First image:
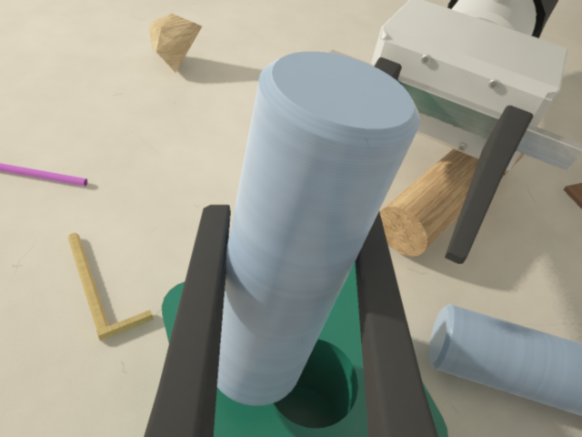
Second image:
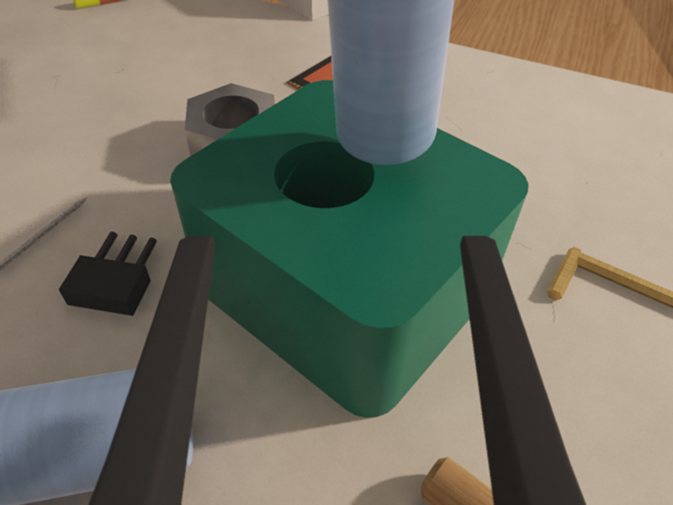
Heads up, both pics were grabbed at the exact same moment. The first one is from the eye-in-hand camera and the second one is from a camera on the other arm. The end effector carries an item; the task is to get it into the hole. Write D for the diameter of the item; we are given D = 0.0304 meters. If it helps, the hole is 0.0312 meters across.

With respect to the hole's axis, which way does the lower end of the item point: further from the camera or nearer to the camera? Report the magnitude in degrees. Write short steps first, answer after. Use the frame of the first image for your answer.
If it were straight, the item would be seen about 24° from end-on
It's seen about 30° from end-on
Its top leans 30 - 24 = 6° further from the camera, so its lower end points nearer to the camera
Answer: nearer, 6°
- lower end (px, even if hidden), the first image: (253, 362)
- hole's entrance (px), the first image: (313, 380)
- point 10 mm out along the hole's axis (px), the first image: (316, 368)
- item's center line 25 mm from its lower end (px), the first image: (267, 318)
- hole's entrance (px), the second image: (324, 172)
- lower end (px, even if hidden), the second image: (385, 131)
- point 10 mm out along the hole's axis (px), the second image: (324, 147)
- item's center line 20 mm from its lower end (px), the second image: (387, 80)
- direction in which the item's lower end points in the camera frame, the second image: [0.05, 0.54, 0.84]
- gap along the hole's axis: 9.6 mm
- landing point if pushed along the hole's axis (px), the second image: (383, 156)
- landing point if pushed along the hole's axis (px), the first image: (252, 374)
